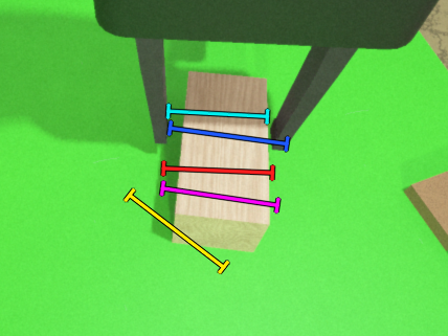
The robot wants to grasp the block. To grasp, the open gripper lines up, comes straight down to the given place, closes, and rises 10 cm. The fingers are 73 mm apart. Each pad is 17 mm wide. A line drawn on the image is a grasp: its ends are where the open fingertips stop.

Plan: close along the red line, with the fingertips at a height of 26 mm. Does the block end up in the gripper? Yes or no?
Yes
